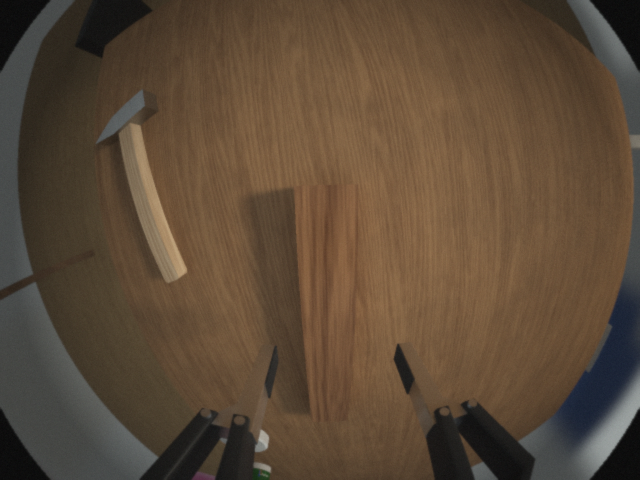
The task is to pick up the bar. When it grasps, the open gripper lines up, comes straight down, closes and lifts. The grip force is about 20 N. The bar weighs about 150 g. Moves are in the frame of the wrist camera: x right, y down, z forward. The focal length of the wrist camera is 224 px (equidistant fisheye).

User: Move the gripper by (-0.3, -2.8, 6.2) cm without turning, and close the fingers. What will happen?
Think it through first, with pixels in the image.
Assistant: Open fingertips: (286, 286) and (370, 286)
Their height above the table: 1.2 cm
Way in: clear.
The fingers overlap it by 0.9 cm from their tips.
Width at the pads: 4.4 cm
Once gripped, the pads press on it head-on.
Weight: about 150 g
Center of mass: (328, 338), 5.5 cm horizontally from the middle of where it's gripped
The pads can hold that.
Answer: It's held firmly, and lifts cleanly.

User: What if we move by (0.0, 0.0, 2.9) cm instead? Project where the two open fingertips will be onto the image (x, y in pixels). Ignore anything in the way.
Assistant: (284, 334) and (382, 333)
